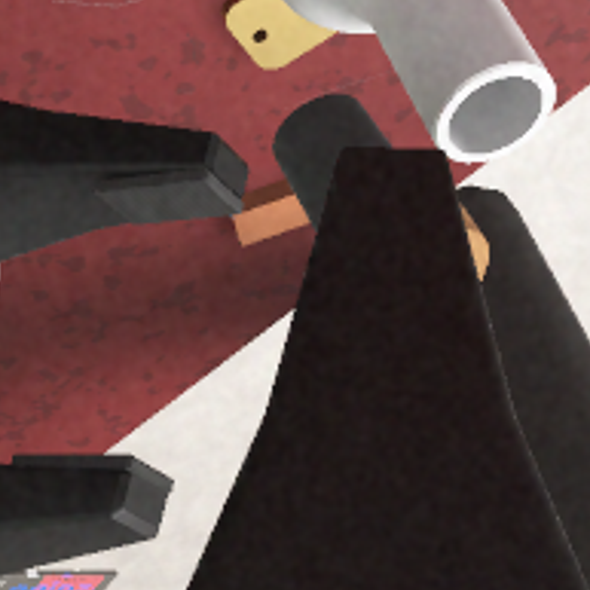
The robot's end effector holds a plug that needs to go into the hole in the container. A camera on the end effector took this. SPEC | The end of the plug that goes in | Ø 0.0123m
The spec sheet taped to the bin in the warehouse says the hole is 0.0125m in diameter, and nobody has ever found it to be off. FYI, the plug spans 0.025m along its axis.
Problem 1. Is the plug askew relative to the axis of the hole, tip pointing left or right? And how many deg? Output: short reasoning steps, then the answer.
Tip at [319, 132]
10 mm back along its center line: [358, 194]
If it were straight, that would be at [348, 194]
The difference has a component of 8.9 px right
At about 9.15 px/mm, that's 8.9 / 9.15 = 1.0 mm
Its back end leans asin(1.0 / 10) = 6° that way, so its tip points left
Final answer: left, 6°
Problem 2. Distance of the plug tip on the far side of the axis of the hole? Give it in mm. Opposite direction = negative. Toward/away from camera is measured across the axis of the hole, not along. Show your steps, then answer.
Tip at [319, 132], hole at [495, 116]
Gap along the axis ≈ 0.9 mm
Pushed straight in, it lands at [316, 127]
Its miss has a component of 75.8 px toward the camera
Scale that way ≈ 5.62 px/mm
Offset = 75.8 / 5.62 = 13.5 mm
Final answer: -13.5
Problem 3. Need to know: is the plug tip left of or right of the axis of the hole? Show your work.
Tip at [319, 132], hole at [495, 116]
Gap along the axis ≈ 0.9 mm
Pushed straight in, it lands at [316, 127]
Its miss has a component of 163.2 px left
Scale that way ≈ 8.55 px/mm
Offset = 163.2 / 8.55 = 19.1 mm
Final answer: left
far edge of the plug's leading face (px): [335, 158]
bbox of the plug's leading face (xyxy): [272, 93, 364, 169]
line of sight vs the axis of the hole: 51°
